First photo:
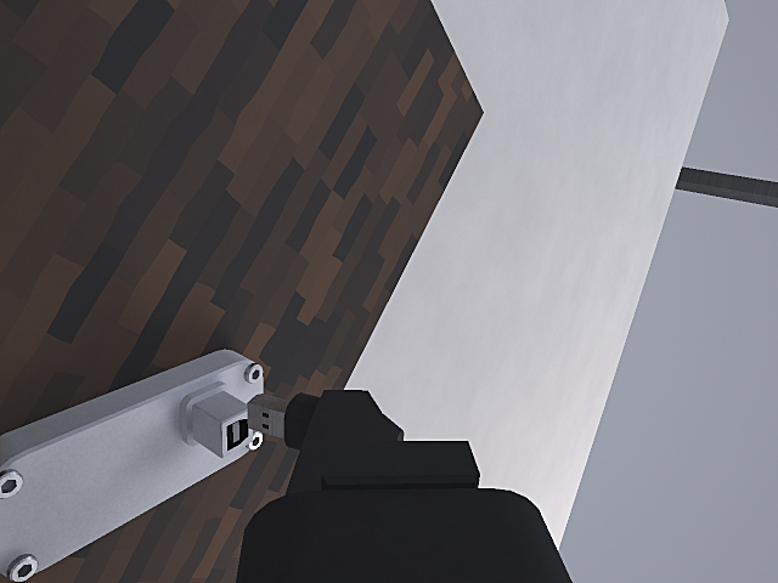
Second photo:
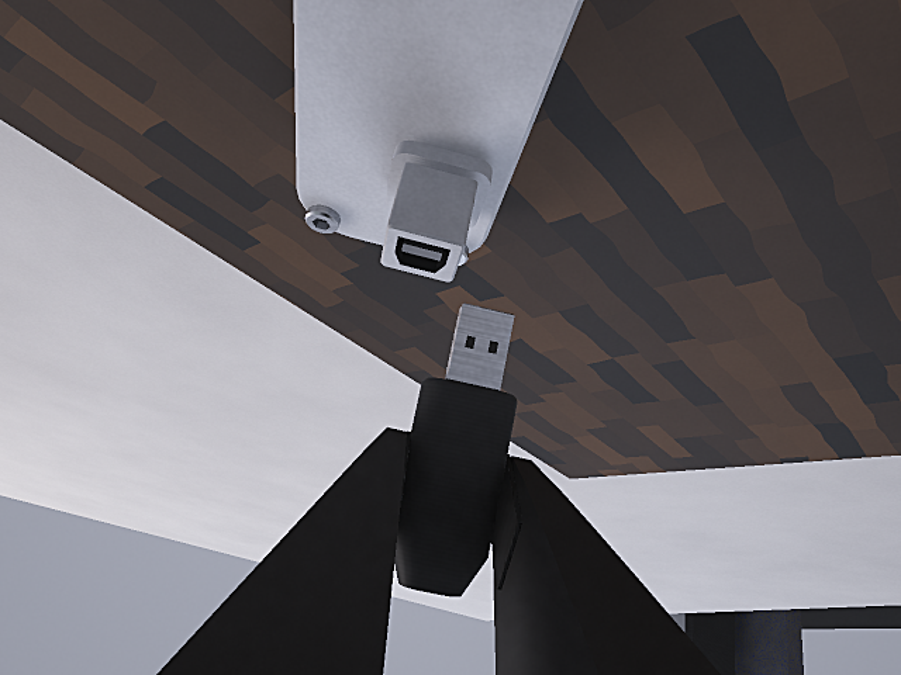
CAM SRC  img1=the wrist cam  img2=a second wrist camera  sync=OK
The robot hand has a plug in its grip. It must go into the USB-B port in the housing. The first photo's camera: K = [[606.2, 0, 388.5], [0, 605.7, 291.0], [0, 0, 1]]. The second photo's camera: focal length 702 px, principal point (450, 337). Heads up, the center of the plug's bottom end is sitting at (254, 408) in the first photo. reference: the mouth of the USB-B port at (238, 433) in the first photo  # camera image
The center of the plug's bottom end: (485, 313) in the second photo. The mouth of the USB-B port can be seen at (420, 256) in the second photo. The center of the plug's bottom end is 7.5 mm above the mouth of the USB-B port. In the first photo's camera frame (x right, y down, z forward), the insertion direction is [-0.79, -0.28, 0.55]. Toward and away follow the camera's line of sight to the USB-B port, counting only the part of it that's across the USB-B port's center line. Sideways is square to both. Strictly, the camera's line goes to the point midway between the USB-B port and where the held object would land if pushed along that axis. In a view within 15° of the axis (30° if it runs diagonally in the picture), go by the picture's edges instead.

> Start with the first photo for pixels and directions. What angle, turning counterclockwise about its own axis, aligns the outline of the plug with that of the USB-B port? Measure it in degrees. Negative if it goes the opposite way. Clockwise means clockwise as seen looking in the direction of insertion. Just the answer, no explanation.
-1

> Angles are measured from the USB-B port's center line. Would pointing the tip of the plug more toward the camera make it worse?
Yes

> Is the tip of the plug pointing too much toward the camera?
Yes

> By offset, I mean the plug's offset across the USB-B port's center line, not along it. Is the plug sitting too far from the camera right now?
No

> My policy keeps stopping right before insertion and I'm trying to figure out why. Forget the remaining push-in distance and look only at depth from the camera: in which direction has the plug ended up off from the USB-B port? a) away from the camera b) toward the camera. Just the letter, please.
b

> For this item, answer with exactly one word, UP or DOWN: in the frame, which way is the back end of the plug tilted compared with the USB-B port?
UP

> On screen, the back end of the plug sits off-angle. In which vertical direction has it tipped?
Up
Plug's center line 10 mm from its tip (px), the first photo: (286, 417)
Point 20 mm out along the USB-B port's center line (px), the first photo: (286, 463)
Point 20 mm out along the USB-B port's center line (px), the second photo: (394, 367)
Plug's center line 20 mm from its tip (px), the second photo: (459, 440)
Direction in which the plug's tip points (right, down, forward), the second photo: [0.20, -0.96, 0.18]
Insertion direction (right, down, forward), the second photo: [0.18, -0.87, 0.47]
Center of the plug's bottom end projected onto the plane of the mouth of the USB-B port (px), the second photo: (492, 273)
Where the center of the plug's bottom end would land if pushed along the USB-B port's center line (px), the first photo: (236, 398)

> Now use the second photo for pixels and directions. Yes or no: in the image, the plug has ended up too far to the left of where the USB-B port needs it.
No

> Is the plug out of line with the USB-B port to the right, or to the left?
right
